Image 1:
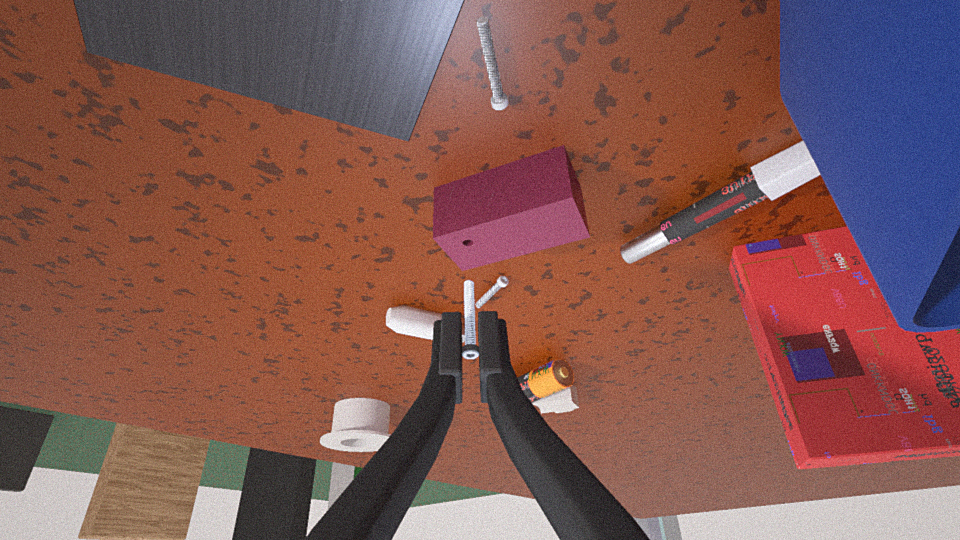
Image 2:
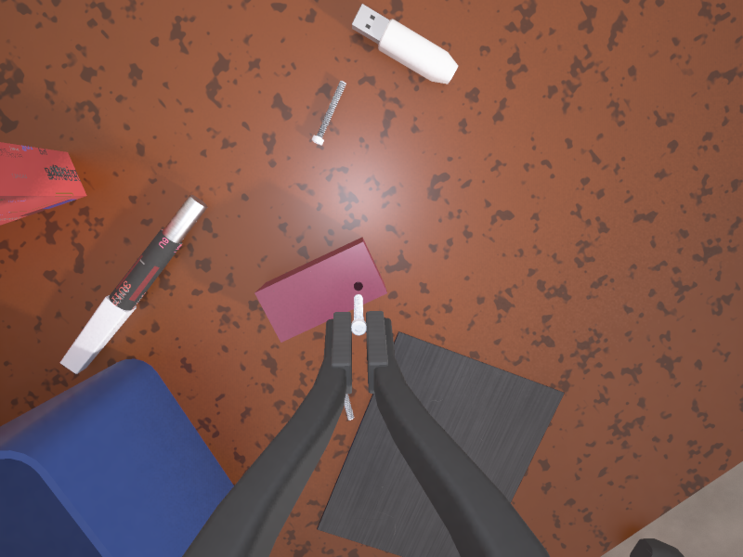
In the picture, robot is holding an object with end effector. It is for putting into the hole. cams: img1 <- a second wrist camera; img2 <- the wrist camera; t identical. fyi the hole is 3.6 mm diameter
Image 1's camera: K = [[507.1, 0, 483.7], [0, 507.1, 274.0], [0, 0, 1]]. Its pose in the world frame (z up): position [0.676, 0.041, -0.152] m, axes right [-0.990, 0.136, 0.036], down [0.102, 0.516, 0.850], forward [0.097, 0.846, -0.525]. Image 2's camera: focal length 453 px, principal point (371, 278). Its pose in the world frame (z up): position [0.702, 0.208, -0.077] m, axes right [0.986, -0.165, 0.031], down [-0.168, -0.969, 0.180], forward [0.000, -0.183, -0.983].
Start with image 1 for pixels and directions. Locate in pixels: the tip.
(469, 282)
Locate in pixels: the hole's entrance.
(467, 242)
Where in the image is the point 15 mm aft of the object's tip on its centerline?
(469, 323)
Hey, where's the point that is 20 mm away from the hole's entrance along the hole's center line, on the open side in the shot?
(469, 296)
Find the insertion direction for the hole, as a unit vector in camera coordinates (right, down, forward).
[-0.04, -0.85, 0.52]
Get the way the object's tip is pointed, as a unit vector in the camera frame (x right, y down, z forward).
[-0.04, -0.77, 0.64]
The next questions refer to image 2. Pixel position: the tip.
(358, 298)
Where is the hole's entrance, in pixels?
(358, 286)
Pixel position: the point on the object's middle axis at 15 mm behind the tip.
(358, 314)
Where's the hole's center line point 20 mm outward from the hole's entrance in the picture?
(358, 297)
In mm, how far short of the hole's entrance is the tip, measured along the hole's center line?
15.7 mm
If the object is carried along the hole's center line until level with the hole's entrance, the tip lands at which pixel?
(358, 288)
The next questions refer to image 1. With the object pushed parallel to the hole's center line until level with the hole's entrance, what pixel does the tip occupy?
(468, 241)
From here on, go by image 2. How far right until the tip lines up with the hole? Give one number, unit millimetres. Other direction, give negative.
0.1
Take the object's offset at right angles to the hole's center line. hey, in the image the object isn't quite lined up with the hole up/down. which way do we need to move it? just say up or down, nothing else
up
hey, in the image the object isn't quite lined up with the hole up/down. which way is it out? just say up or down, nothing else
down
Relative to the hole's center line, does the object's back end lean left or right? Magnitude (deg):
0°
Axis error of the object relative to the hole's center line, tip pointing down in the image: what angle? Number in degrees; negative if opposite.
-8
